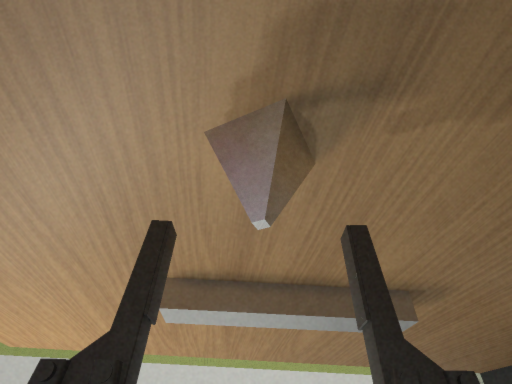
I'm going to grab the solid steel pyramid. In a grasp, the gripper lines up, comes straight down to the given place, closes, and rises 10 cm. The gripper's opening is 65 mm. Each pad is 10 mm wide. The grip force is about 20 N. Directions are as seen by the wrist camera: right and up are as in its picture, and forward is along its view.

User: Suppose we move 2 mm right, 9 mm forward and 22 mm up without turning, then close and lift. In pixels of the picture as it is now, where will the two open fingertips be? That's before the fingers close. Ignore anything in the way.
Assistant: [186, 171] and [341, 175]

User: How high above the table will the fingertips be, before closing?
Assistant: 29 mm

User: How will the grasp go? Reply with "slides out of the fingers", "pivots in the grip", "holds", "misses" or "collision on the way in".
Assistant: slides out of the fingers

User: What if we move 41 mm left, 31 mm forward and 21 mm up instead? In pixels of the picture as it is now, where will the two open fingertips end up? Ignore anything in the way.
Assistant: [109, 177] and [241, 180]

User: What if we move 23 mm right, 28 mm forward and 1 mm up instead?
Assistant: [239, 218] and [373, 221]

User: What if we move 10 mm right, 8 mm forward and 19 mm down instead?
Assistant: [204, 272] and [361, 276]

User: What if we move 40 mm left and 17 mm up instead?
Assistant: [70, 184] and [237, 187]
